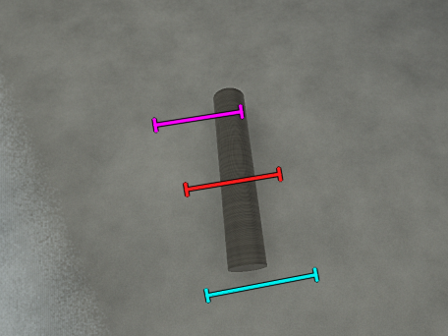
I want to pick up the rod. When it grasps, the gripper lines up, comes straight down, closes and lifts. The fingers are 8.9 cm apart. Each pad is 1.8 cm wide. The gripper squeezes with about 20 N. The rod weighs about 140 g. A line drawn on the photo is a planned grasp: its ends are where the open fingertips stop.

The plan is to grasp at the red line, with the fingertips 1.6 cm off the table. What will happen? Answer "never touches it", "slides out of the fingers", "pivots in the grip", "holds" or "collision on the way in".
holds
